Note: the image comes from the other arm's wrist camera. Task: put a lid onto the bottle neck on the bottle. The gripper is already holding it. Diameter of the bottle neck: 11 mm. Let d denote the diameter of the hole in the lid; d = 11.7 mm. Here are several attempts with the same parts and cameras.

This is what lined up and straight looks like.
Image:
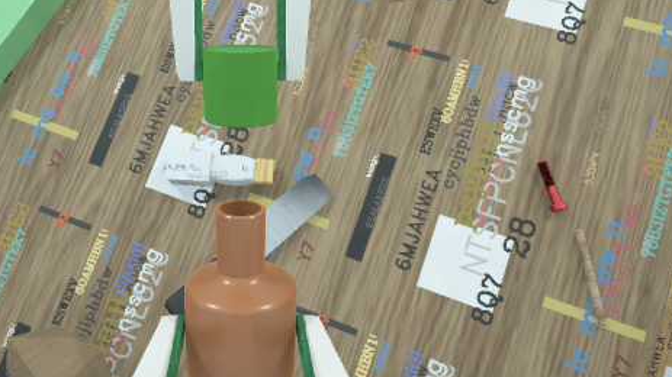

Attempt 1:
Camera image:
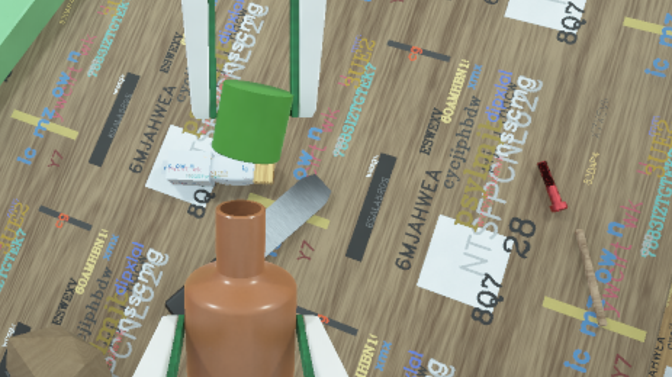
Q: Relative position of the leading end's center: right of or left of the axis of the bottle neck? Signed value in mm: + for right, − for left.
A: 1

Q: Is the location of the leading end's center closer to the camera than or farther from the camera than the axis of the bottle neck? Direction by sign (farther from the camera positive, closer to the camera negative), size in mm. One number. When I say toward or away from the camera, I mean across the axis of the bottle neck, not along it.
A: 4

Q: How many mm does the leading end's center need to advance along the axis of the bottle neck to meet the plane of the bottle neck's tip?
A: 11 mm

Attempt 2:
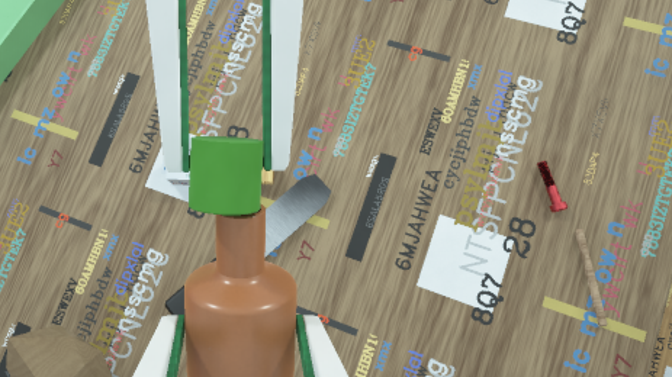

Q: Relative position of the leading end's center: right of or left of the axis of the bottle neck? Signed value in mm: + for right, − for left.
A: -3

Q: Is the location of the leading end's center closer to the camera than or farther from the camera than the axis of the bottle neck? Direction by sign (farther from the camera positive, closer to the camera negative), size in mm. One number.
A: -4

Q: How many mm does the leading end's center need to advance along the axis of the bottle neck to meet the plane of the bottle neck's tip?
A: 2 mm

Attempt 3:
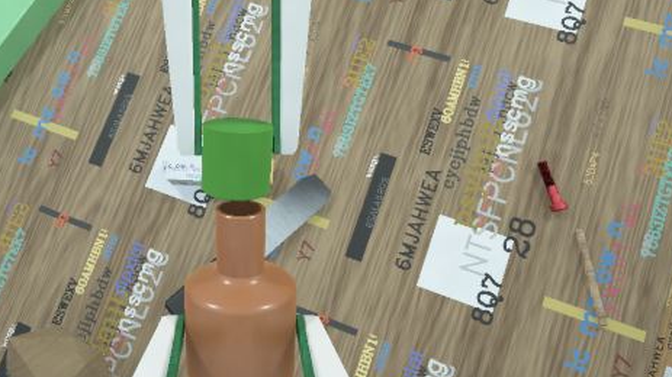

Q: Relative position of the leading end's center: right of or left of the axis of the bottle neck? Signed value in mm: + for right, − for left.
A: -1

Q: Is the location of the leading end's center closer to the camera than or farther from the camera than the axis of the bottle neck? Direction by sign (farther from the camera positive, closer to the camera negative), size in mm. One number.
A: 3

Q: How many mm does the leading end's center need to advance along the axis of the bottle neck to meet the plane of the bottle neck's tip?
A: 3 mm

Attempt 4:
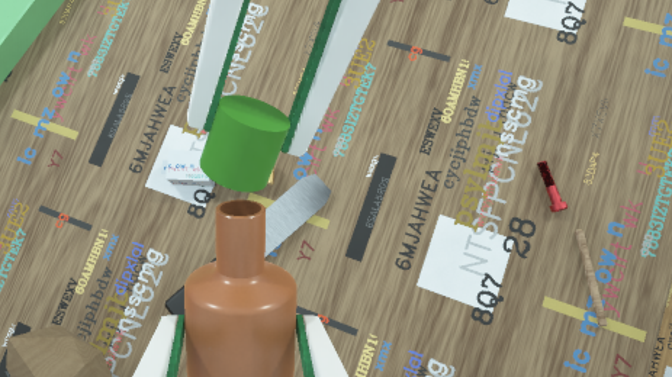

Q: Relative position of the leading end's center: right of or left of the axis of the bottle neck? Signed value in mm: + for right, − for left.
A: -2

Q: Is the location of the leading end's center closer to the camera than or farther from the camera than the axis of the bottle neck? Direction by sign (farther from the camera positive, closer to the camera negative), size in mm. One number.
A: 0

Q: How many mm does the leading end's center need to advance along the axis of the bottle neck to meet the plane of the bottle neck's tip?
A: 8 mm

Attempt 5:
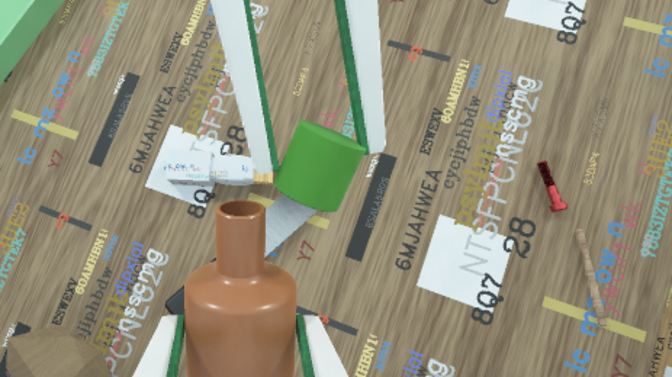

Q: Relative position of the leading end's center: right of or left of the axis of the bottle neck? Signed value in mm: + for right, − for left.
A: 14

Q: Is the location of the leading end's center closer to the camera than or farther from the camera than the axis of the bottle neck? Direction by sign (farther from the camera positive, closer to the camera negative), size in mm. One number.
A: 1

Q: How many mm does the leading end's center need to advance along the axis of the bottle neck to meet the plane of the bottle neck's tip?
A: 3 mm

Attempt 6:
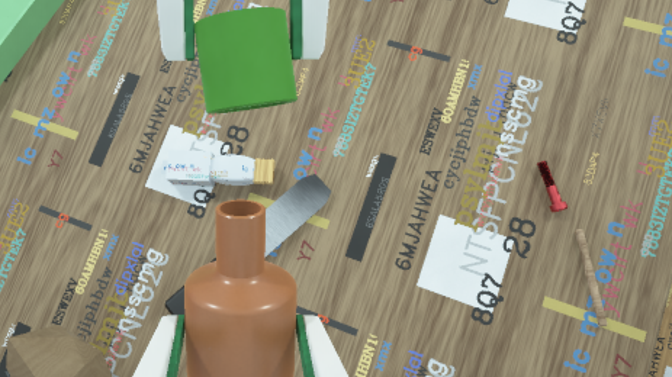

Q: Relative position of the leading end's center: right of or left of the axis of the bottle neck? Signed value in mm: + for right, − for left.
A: 2

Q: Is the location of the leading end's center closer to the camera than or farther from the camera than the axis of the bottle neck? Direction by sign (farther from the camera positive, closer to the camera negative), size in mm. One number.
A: -24

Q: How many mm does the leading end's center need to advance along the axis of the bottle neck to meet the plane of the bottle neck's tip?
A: 27 mm
